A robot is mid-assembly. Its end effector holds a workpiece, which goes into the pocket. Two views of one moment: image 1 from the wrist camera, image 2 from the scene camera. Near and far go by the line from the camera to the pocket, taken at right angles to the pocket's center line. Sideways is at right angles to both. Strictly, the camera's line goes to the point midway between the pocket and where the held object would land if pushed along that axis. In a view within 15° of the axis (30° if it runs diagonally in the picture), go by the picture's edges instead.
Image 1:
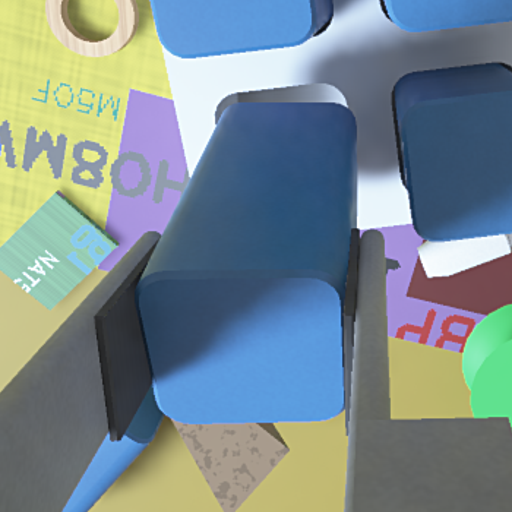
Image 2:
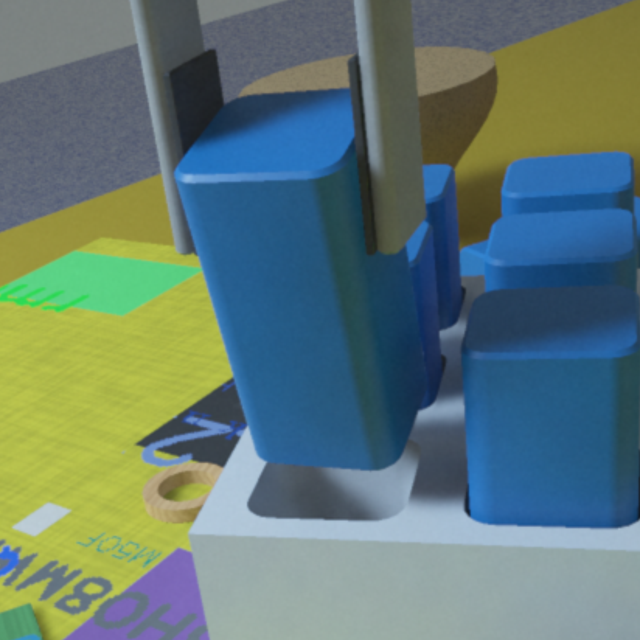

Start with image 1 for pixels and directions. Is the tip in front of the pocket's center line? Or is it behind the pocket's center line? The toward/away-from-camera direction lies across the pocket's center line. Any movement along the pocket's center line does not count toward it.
in front

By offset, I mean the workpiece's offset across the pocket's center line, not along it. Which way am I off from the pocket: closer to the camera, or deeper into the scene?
Closer to the camera.

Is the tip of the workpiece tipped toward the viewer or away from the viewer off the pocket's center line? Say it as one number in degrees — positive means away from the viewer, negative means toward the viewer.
-11

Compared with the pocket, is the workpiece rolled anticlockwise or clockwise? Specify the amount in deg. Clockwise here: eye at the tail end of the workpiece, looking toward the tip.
clockwise, 7°

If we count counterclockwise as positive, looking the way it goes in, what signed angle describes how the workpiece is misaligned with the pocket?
-7°
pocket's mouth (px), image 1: (287, 152)
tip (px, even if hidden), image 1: (291, 161)
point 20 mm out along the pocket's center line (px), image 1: (276, 174)
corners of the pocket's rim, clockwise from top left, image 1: (209, 95), (343, 79), (361, 206), (234, 221)
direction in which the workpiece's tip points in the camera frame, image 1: [-0.05, -0.47, 0.88]
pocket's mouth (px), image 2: (335, 476)
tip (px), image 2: (342, 419)
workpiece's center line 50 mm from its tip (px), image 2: (295, 205)
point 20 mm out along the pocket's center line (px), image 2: (324, 392)
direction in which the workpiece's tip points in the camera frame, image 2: [0.24, 0.74, 0.63]
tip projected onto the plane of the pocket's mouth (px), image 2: (349, 474)
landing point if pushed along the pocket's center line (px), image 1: (297, 147)

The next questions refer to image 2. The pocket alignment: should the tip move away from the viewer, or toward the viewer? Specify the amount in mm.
toward, 0.1 mm
